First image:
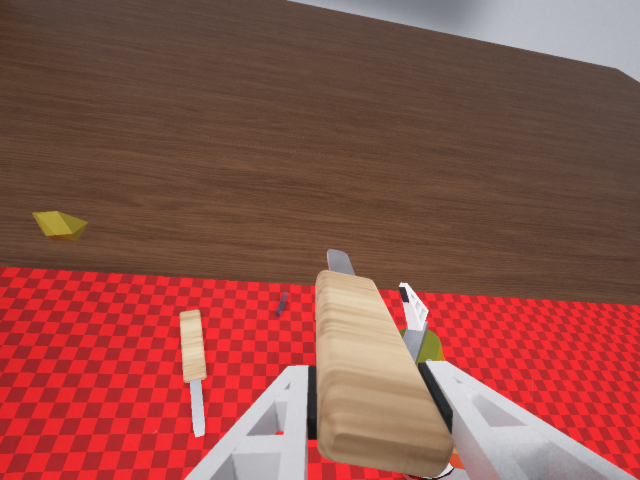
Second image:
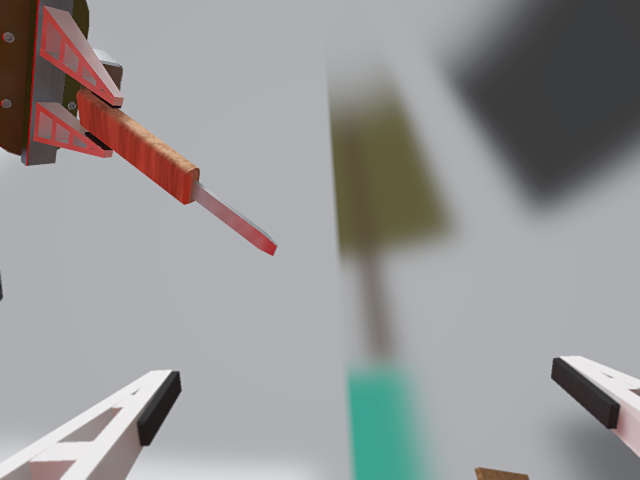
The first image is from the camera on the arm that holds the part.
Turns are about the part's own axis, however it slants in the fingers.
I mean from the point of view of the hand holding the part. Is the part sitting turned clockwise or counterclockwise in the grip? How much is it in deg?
Clockwise, 14°
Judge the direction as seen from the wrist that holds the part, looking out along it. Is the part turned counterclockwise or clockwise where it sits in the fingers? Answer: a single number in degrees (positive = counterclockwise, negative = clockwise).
-14
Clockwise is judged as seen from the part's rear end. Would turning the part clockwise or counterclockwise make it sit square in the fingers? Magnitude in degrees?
Counterclockwise, 14°
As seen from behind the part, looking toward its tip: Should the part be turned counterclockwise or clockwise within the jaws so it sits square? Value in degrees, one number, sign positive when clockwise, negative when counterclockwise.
-14
